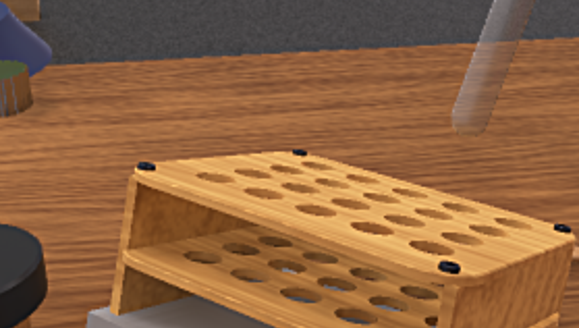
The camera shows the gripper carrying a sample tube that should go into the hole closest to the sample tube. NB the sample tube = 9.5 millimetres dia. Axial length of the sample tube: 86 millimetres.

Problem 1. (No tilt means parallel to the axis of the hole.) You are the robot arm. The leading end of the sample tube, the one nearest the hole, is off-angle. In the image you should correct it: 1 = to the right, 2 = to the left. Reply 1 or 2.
1

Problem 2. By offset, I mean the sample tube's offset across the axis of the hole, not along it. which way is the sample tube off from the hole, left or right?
right
